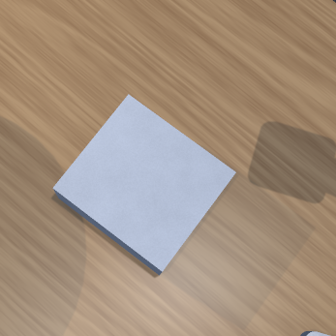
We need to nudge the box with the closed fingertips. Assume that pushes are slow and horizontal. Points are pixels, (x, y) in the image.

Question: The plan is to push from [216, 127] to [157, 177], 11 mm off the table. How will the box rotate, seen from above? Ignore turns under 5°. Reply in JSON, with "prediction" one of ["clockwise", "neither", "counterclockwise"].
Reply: {"prediction": "neither"}
